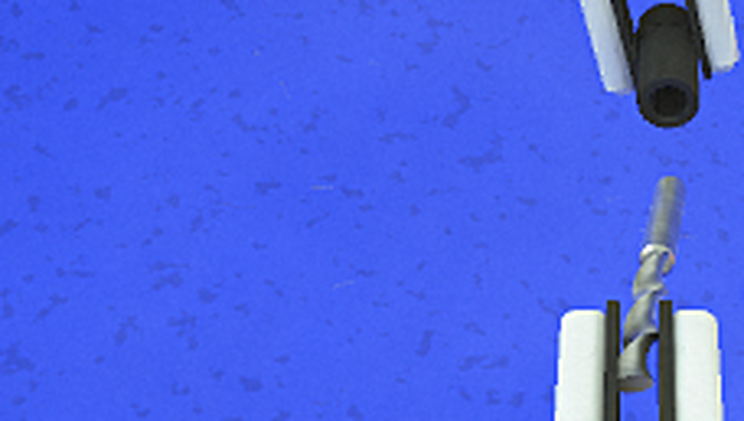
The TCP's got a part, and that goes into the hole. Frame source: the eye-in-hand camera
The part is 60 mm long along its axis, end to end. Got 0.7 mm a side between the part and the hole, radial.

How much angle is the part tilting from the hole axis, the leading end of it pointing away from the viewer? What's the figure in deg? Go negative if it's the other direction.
17
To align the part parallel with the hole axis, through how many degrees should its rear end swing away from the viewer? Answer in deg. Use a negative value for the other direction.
17
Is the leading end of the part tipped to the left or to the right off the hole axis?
Right
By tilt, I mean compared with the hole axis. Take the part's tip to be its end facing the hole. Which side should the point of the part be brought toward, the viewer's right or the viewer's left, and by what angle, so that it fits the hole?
The viewer's left, 5°
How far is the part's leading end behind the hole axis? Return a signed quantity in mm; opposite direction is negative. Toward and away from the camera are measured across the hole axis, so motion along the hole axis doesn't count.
-3.7
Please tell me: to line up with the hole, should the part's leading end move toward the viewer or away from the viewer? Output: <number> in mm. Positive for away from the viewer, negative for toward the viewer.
3.7
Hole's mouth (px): (668, 103)
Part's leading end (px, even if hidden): (670, 190)
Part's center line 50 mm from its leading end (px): (640, 342)
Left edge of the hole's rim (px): (650, 104)
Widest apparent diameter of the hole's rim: 37 px
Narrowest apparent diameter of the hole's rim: 31 px
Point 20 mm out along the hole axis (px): (670, 177)
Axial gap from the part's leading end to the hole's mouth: 28.1 mm
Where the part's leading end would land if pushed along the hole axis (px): (667, 84)
